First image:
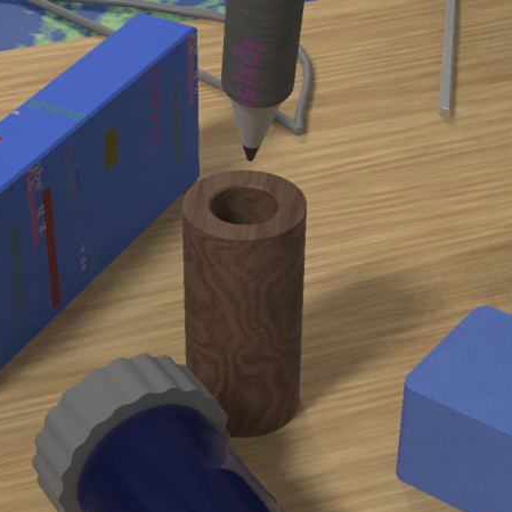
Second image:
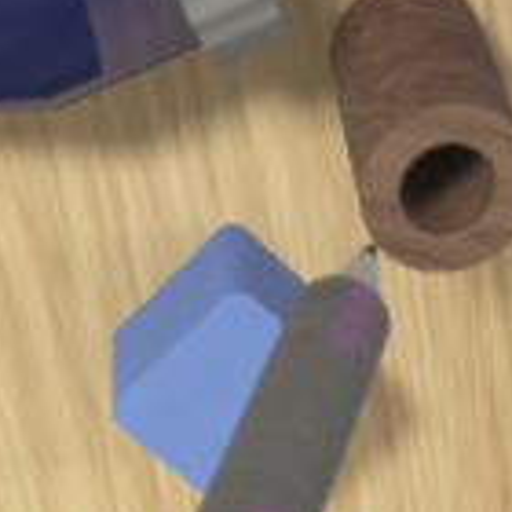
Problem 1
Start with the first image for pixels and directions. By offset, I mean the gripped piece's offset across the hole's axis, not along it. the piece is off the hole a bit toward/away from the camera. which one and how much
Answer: toward, 11.7 mm
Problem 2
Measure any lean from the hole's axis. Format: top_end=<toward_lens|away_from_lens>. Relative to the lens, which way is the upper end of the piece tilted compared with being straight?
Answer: top_end=toward_lens
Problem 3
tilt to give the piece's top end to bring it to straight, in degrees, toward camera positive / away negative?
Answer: -16°
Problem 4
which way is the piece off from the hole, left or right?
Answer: right
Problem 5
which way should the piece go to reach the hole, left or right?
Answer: left
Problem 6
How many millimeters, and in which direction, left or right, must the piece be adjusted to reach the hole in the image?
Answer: 0.9 mm, left
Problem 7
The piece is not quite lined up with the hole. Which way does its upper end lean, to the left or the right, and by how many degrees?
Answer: To the right, 3°
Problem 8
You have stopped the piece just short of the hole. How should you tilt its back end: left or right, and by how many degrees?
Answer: Left, 3°
